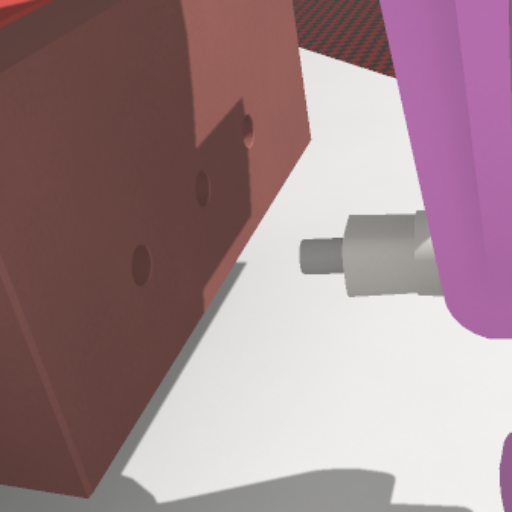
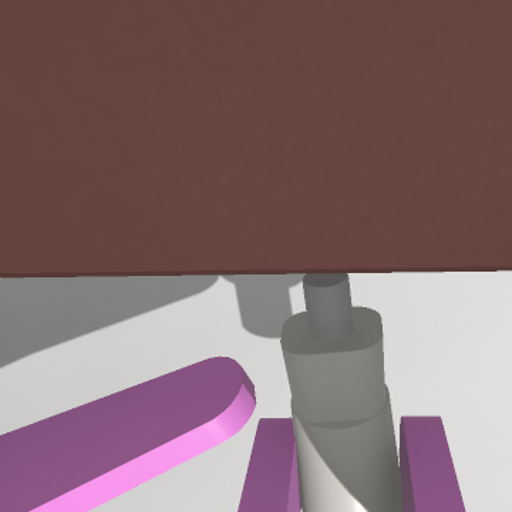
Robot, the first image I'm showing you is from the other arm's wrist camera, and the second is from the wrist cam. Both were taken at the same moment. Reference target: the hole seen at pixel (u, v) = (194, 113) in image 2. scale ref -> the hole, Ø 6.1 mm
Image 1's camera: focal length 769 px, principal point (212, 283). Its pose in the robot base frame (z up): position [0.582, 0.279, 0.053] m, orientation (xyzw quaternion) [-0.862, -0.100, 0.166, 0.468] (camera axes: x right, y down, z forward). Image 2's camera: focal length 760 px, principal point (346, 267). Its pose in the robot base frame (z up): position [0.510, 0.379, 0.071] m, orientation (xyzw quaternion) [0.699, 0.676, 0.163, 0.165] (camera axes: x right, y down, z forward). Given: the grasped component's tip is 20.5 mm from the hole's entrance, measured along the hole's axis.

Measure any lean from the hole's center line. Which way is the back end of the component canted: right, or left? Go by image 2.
It's canted right.

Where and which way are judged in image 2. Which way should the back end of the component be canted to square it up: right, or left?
It should be canted left.

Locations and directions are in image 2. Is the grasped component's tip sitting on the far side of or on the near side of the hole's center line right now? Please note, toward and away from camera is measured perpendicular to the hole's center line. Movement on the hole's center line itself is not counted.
far side

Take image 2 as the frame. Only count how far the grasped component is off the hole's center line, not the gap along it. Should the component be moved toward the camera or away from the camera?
toward the camera

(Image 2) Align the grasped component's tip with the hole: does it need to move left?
yes

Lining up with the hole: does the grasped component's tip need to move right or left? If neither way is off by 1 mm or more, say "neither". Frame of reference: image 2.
left
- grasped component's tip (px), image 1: (303, 256)
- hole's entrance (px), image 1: (142, 265)
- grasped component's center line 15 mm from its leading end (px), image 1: (404, 253)
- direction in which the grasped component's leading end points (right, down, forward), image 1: [-0.94, 0.02, 0.33]
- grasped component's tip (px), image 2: (325, 276)
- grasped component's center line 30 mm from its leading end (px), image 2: (349, 478)
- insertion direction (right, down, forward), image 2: [-0.01, -0.89, -0.45]
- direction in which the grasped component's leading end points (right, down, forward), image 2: [-0.10, -0.89, -0.45]
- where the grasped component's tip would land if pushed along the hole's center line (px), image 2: (320, 97)
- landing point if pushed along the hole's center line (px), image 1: (180, 255)

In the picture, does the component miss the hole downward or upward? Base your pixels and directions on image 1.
It misses upward in the picture.

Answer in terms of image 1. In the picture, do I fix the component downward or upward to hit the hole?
Fix it downward in the picture.

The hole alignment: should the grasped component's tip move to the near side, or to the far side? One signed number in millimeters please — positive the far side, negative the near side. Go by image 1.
-13
